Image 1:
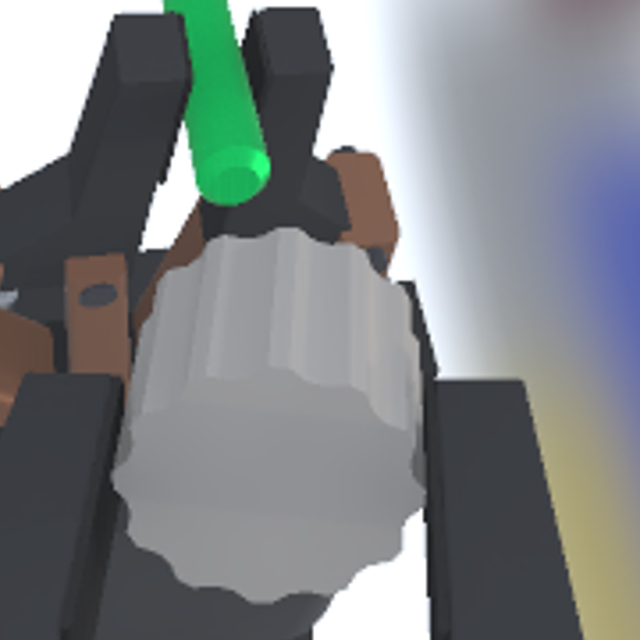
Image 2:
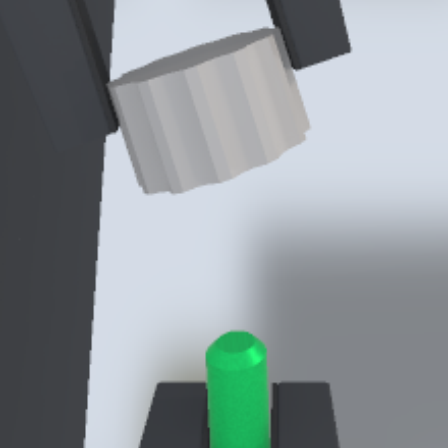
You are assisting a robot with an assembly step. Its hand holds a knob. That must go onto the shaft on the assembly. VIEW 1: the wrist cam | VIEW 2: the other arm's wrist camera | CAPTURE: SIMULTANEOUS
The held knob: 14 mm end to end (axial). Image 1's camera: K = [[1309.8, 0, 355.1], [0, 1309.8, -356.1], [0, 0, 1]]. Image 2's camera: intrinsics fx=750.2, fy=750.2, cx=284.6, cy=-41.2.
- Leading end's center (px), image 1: (280, 339)
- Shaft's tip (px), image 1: (235, 185)
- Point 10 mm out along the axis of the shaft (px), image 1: (252, 263)
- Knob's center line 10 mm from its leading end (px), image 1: (272, 442)
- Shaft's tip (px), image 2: (235, 341)
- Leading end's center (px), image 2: (225, 155)
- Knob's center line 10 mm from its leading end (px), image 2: (203, 83)
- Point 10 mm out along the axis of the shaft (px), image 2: (232, 266)
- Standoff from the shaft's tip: 23 mm
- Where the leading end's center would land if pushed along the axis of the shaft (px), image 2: (233, 320)
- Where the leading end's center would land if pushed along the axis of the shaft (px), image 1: (236, 147)
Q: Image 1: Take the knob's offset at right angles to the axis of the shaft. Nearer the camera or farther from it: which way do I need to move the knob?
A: Farther from it.
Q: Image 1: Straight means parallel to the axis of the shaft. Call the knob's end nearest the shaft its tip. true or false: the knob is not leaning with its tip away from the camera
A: false
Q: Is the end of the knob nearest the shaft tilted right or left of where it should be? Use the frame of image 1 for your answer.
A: right
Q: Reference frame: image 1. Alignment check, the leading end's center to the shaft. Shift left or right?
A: Left
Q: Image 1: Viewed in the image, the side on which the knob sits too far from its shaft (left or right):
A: Right
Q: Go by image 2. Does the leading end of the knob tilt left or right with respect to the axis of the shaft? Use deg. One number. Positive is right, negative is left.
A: 15
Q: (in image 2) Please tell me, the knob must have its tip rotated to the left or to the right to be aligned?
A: To the left.
